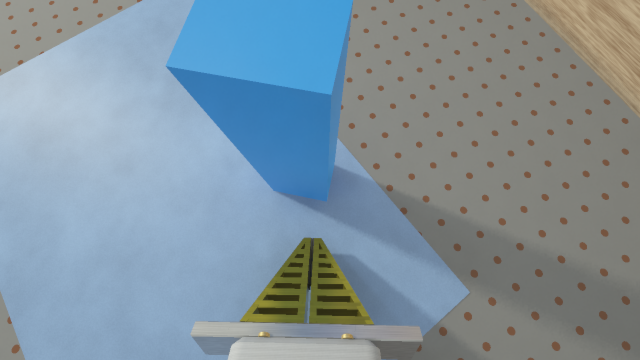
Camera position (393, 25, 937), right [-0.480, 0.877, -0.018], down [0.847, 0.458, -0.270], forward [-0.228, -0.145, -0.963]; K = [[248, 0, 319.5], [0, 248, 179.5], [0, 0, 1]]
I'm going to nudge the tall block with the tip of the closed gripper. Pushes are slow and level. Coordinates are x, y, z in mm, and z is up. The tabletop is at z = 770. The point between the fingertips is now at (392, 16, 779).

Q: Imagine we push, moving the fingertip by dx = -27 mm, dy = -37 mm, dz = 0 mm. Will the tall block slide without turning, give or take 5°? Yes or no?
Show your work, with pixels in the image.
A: The push goes from (312, 240) to (283, 176).
In the image, it goes mostly up.
The center of mass is at (294, 141). Projected to the push's height, it's at (303, 173).
The push's line passes left of the center of mass.
Pushing up, left of the center of mass, turns it clockwise.
Answer: No

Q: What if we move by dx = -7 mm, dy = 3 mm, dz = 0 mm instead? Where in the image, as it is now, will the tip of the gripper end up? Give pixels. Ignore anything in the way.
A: (322, 232)
